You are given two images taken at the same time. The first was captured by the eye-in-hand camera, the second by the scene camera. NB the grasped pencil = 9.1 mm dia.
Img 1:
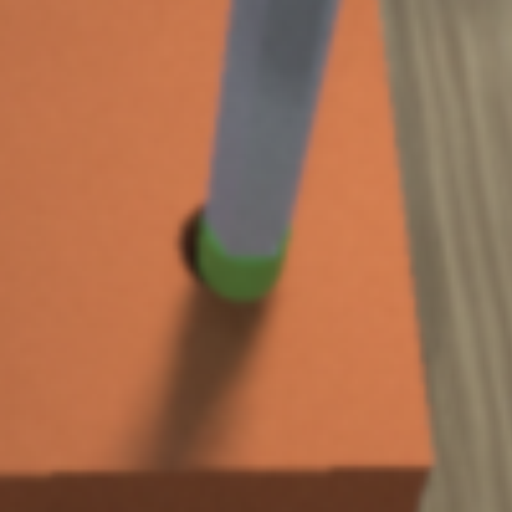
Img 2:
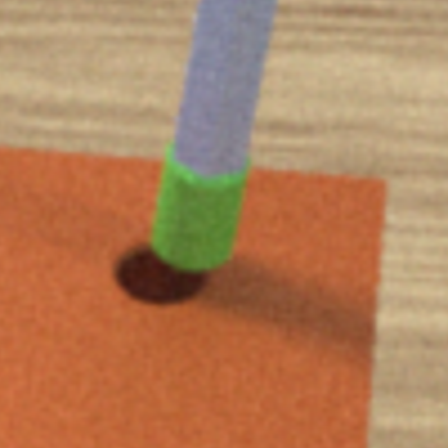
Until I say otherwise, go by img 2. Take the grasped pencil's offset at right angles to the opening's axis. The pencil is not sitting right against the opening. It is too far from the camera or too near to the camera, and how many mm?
Too far from the camera, by 1.0 mm.
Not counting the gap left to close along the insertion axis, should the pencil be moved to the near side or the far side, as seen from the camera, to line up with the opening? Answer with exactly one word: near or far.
near
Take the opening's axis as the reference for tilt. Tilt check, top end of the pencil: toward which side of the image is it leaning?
Right
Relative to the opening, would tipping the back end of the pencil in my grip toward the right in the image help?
No
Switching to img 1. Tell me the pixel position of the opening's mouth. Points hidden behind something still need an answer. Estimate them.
(227,244)
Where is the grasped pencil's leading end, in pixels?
(241,260)
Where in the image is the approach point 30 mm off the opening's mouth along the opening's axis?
(240,115)
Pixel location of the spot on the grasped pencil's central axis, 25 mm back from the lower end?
(254,179)
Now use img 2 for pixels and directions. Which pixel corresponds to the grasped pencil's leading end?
(191,248)
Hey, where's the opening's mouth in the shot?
(161,273)
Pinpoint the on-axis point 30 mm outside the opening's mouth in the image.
(169,57)
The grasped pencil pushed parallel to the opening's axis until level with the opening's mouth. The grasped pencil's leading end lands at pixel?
(190,268)
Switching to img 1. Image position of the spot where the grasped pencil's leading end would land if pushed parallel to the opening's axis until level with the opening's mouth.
(239,271)
